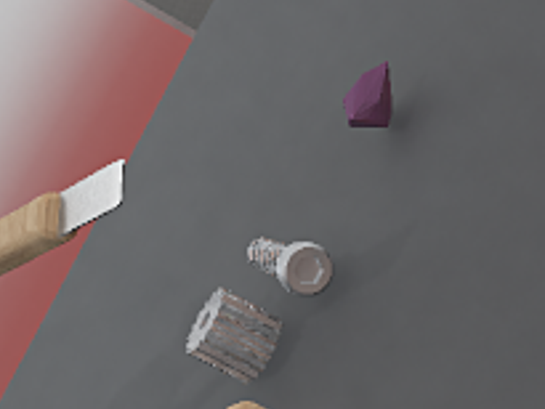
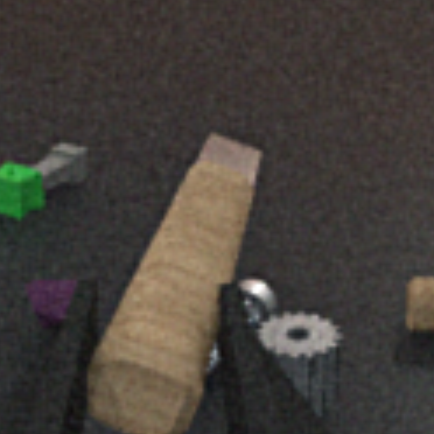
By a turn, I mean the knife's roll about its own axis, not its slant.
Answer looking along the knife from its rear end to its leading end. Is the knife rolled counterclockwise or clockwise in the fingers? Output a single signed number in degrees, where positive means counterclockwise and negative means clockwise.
-18
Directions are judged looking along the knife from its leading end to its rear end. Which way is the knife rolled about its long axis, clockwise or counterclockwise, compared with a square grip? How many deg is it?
Counterclockwise, 18°
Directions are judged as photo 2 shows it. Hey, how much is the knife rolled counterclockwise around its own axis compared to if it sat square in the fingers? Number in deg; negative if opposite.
-18
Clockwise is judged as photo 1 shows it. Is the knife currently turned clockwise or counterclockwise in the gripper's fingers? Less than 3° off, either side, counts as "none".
Counterclockwise
